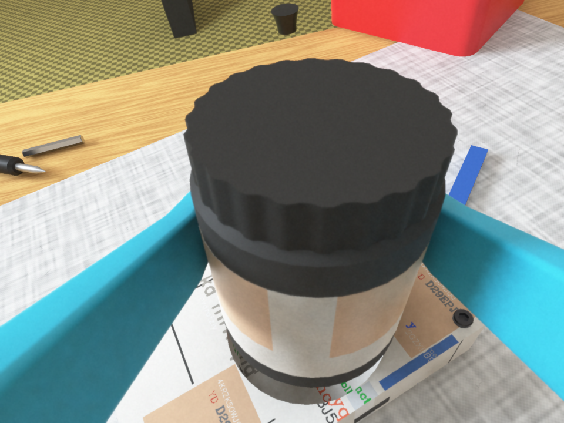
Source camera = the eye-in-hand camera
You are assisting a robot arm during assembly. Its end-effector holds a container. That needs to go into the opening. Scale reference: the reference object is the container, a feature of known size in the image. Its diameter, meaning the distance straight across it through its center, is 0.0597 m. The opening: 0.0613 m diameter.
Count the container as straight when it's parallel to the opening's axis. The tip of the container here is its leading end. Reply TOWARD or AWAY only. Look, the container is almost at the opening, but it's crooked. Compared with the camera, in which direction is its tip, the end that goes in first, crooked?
TOWARD

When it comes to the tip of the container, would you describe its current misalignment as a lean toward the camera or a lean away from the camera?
Toward

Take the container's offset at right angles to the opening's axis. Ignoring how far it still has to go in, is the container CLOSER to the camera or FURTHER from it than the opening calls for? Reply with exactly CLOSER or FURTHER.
CLOSER

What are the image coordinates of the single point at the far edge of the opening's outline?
(294, 250)

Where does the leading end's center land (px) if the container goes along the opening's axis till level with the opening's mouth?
(311, 318)

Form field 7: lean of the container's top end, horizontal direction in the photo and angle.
Right, 6°

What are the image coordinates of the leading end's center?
(309, 302)

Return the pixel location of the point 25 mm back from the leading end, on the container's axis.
(311, 257)

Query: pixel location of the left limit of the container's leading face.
(229, 310)

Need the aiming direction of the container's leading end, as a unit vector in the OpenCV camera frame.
[0.03, 0.71, 0.71]

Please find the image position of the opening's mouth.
(305, 316)

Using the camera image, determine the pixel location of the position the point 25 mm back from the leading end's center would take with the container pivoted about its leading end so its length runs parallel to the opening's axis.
(303, 264)

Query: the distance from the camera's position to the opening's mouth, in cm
15.1 cm
